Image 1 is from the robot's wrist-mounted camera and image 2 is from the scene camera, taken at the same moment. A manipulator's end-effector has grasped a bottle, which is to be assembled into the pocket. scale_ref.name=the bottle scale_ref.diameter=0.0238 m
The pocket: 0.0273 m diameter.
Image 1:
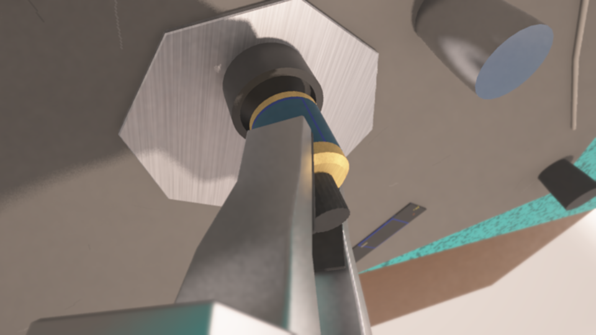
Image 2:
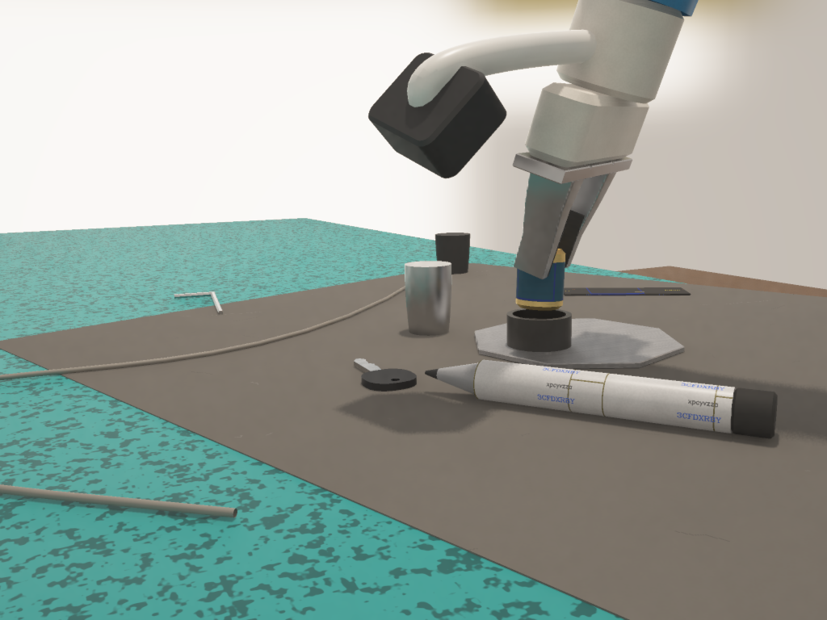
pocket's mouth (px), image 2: [539, 313]
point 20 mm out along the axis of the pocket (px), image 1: [298, 150]
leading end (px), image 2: [538, 307]
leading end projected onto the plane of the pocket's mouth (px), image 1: [279, 110]
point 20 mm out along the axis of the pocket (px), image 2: [539, 275]
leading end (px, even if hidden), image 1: [282, 116]

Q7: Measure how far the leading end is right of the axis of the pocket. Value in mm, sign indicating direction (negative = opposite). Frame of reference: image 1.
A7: +0.1

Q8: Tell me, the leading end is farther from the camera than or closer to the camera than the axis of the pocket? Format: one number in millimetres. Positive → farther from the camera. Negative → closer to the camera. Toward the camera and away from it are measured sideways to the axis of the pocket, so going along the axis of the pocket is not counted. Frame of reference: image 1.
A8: 0.0
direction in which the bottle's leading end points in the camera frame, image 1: [-0.34, -0.76, 0.56]
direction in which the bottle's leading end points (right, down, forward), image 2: [-0.02, 0.99, 0.14]
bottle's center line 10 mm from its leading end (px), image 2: [539, 288]
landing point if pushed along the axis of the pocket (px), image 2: [538, 313]
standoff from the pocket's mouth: 3.3 mm

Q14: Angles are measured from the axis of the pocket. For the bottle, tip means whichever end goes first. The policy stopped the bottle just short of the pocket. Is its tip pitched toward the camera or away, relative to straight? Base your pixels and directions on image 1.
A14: Its tip is pitched toward the camera.

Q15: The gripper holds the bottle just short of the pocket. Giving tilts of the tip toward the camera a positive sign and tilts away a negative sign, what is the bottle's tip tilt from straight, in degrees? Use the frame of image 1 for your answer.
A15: +3°
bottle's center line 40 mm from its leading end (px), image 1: [327, 214]
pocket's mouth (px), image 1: [279, 110]
